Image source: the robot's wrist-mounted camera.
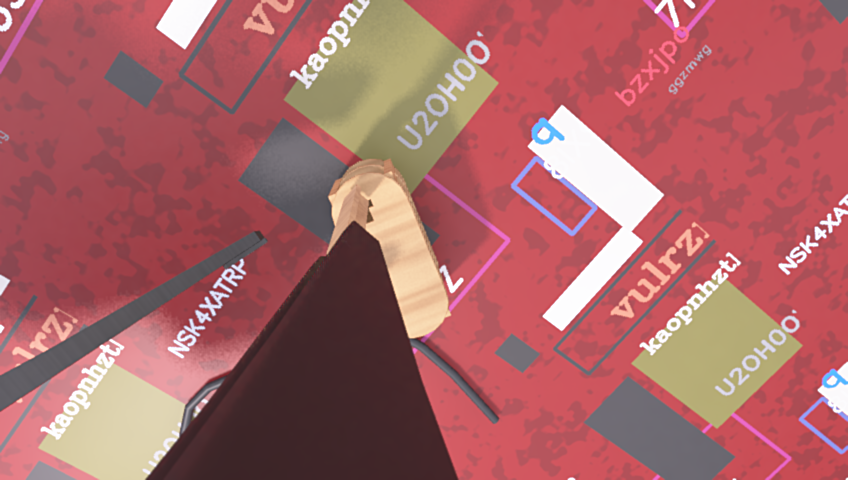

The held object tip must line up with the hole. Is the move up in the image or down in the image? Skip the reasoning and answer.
down
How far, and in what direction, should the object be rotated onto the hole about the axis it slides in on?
26 degrees clockwise
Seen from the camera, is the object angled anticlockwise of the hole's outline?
Yes
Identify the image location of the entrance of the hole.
(364, 213)
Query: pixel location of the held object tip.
(358, 197)
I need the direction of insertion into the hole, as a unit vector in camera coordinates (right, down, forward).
[-0.07, -0.29, 0.95]
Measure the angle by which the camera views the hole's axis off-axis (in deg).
14°
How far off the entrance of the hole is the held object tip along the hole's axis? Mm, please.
Hard to tell when looking along the axis: about 0 to 18 mm. A look from the side would help.
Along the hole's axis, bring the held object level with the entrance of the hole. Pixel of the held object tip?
(358, 195)
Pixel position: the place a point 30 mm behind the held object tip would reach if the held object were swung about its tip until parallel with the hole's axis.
(354, 218)
